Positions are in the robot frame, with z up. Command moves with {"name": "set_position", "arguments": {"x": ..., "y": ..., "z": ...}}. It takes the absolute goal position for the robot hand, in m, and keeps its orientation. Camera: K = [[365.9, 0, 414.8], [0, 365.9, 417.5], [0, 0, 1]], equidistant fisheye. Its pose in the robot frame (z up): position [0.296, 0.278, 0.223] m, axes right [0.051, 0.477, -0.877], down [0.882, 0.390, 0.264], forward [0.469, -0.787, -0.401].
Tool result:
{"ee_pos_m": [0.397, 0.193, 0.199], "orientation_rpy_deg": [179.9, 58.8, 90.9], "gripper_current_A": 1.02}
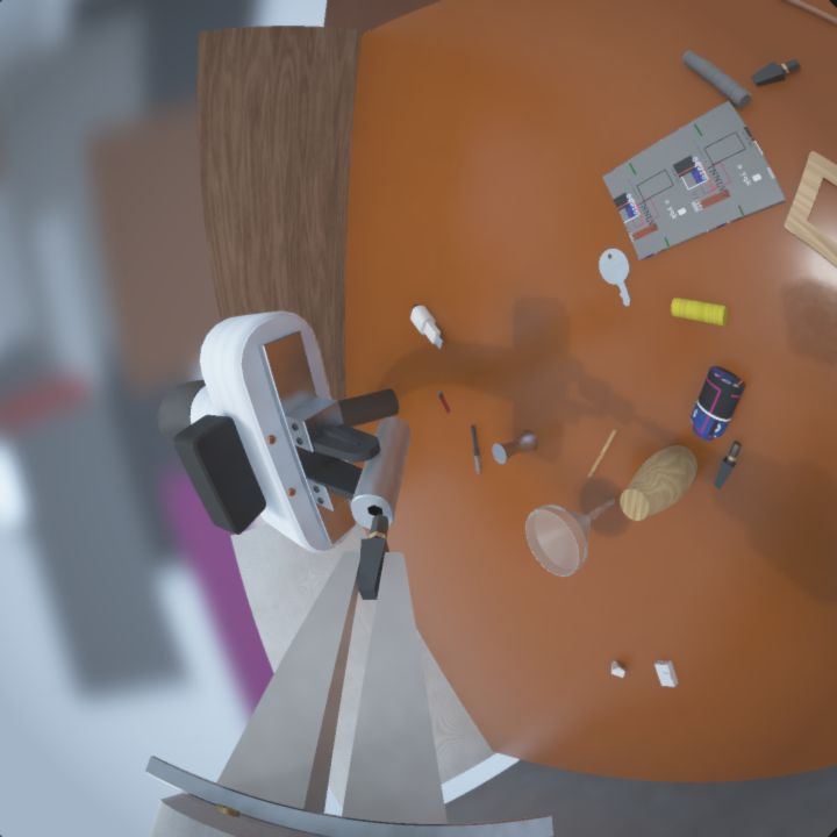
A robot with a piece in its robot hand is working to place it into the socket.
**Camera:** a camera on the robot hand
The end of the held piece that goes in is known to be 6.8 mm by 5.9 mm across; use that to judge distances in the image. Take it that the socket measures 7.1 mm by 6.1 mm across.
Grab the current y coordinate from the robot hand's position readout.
0.193 m
